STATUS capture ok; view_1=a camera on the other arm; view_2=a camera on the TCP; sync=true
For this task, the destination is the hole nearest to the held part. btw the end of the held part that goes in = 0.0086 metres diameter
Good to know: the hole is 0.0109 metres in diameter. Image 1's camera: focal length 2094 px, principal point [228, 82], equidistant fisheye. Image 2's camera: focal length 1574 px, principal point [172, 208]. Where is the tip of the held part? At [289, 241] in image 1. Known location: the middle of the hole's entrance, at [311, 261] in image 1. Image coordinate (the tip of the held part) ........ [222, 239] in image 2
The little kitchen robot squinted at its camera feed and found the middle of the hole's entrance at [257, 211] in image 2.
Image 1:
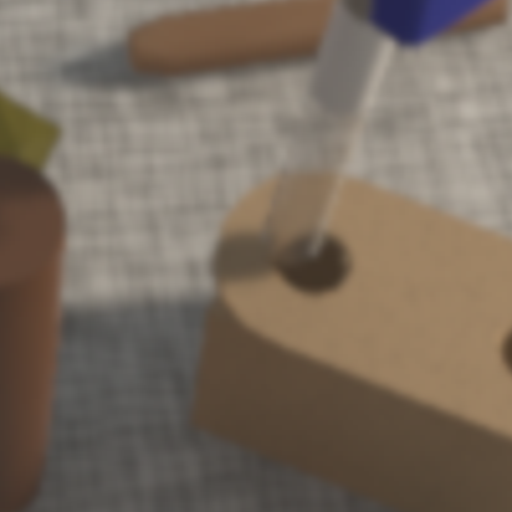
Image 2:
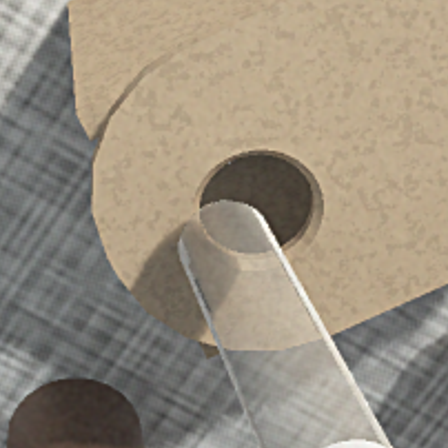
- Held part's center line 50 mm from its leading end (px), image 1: [356, 46]
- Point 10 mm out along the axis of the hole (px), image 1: [319, 222]
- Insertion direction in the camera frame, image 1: [-0.09, 0.63, 0.77]
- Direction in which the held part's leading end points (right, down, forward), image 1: [-0.15, 0.56, 0.81]
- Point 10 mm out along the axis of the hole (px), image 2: [272, 259]
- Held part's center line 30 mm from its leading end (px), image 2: [306, 412]
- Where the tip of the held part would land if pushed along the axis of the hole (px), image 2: [219, 227]
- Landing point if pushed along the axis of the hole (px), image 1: [287, 251]
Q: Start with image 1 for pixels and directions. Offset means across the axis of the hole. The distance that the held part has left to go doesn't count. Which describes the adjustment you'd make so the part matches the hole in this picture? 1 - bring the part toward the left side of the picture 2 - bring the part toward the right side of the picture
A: 2
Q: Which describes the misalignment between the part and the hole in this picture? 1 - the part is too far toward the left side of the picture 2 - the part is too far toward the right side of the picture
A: 1
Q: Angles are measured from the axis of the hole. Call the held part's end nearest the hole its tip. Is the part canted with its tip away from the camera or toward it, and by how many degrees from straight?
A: Tip away from the camera, 4°
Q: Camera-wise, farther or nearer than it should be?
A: Farther
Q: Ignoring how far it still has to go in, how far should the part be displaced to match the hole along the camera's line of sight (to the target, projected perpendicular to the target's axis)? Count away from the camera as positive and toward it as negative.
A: -1.0 mm
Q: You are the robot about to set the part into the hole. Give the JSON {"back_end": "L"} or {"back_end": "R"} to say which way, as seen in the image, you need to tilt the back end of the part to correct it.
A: {"back_end": "L"}
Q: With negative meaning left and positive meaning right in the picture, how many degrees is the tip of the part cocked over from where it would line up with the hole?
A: -4°
